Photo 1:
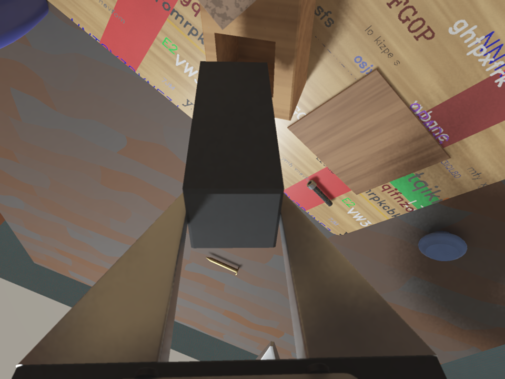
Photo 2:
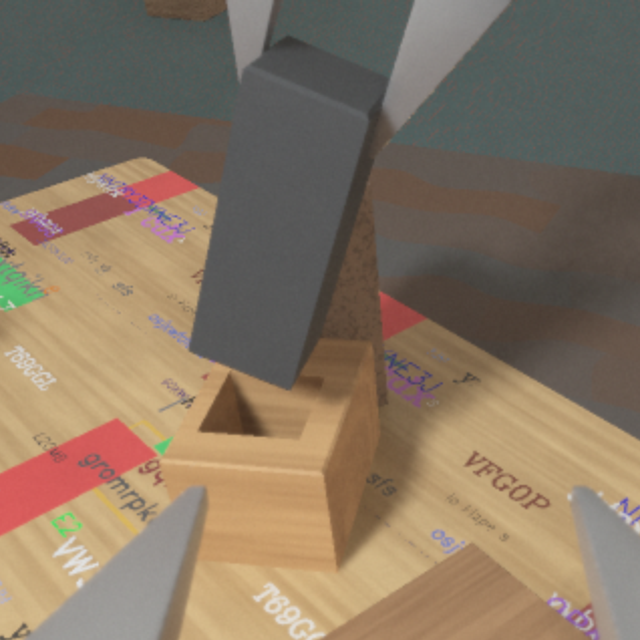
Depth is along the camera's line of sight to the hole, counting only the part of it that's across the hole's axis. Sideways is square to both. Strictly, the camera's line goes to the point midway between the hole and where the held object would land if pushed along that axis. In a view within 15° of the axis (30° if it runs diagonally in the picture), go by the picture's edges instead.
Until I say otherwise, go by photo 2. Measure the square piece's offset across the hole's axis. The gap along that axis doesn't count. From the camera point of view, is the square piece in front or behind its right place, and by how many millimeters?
In front, 1 mm
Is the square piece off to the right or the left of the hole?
It's off to the right.
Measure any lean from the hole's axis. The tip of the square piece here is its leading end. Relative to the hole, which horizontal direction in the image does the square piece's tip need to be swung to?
Right
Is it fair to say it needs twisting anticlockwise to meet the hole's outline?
Yes
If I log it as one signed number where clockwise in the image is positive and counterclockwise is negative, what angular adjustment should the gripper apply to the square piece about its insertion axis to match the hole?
-2°
